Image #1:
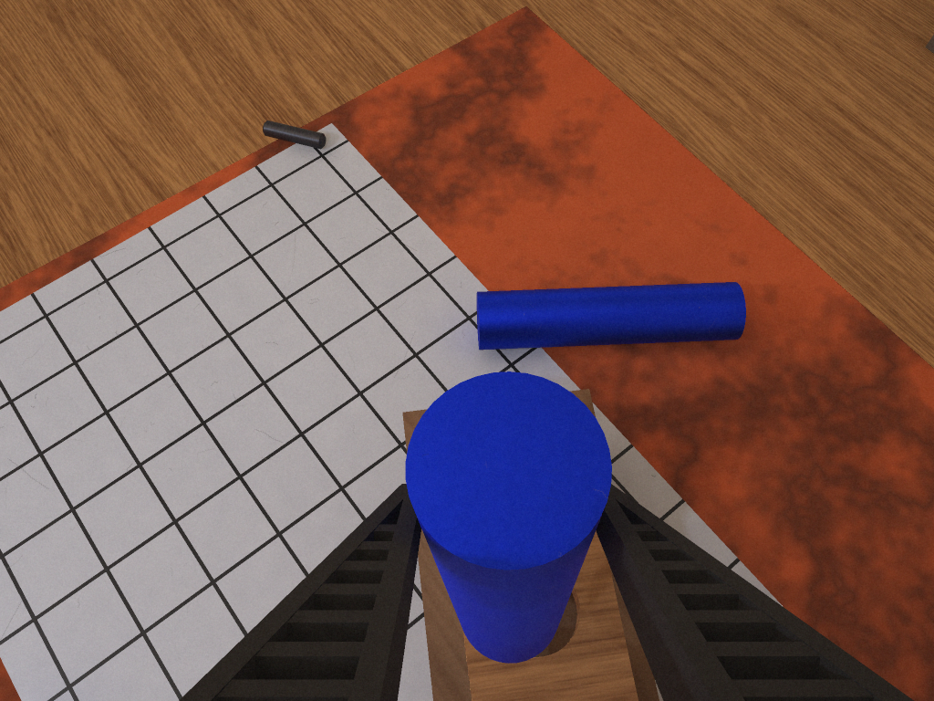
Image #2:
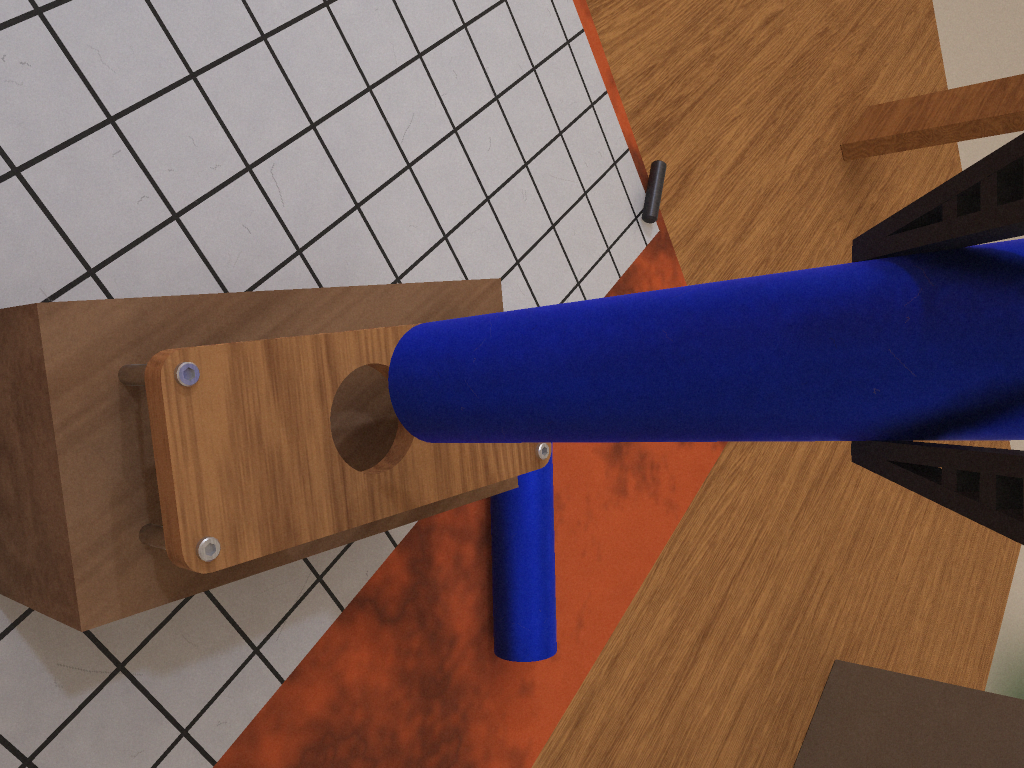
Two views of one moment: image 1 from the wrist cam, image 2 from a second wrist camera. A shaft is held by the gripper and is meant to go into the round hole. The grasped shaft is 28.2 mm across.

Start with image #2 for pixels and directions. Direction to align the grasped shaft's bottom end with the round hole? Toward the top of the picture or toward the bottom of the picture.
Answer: Down
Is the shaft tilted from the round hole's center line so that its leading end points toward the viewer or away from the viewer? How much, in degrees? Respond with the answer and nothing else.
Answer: 0°
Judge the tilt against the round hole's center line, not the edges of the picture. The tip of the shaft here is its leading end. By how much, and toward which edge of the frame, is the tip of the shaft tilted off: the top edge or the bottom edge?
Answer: 3° toward the bottom edge
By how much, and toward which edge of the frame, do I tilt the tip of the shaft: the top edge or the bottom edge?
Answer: 3° toward the top edge
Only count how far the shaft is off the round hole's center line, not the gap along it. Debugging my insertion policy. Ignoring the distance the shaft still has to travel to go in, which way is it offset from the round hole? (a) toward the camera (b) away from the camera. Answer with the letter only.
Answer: a
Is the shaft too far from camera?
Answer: No
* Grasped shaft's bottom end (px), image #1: [509, 609]
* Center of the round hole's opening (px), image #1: [534, 608]
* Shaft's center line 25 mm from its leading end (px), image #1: [509, 593]
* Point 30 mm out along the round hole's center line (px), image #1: [542, 591]
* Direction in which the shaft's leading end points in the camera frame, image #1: [0.05, 0.45, 0.89]
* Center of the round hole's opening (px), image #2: [375, 418]
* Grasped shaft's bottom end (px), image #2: [434, 382]
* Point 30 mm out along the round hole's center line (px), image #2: [457, 422]
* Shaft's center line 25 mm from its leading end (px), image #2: [515, 376]
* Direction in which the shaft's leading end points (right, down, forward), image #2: [-0.75, 0.05, 0.66]
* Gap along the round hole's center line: 26.4 mm
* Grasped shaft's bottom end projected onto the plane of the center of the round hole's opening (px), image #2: [363, 382]
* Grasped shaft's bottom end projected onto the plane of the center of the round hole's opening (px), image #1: [505, 622]
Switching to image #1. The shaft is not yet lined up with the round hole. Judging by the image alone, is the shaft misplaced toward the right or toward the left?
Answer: Toward the left
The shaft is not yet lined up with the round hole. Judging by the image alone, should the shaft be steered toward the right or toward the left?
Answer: Toward the right
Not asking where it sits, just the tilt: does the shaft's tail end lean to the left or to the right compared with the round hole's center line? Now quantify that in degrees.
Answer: 3° left
